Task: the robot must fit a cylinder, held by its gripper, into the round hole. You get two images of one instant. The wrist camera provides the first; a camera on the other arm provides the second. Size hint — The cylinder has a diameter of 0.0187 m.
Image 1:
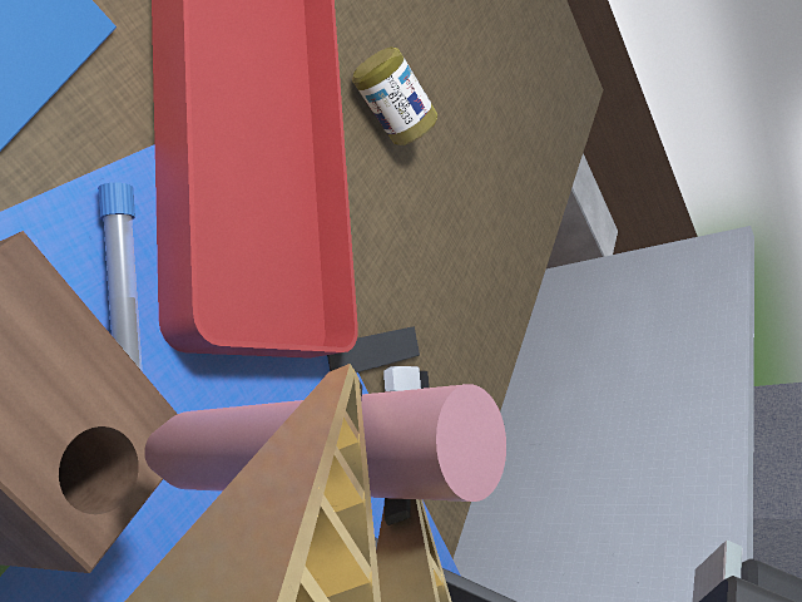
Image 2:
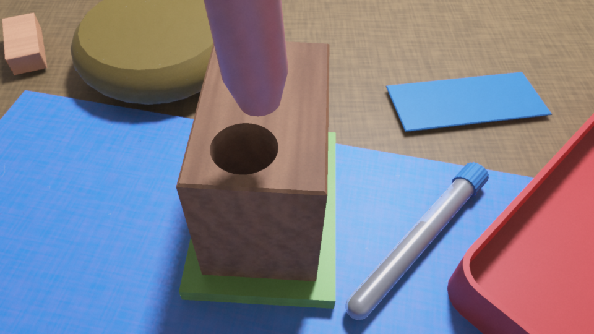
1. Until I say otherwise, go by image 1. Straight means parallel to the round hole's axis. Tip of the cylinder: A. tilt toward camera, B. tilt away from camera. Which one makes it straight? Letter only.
A
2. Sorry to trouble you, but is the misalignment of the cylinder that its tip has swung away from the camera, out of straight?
Yes
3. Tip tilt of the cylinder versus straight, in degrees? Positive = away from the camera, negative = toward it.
+6°
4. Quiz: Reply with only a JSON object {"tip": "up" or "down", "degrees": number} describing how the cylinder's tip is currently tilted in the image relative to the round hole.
{"tip": "up", "degrees": 2}
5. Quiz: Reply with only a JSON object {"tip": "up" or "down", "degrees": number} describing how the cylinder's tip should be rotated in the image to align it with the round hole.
{"tip": "down", "degrees": 2}
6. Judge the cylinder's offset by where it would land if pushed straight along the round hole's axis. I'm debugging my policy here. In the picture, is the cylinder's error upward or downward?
Upward
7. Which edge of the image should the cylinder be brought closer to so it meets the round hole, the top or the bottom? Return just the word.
bottom
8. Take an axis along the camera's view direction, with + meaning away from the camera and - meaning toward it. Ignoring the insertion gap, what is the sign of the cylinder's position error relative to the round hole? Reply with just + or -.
+
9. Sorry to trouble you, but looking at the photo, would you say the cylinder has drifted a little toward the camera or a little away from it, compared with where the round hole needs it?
away
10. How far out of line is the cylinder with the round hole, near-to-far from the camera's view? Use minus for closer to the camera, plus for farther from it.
+5.0 mm
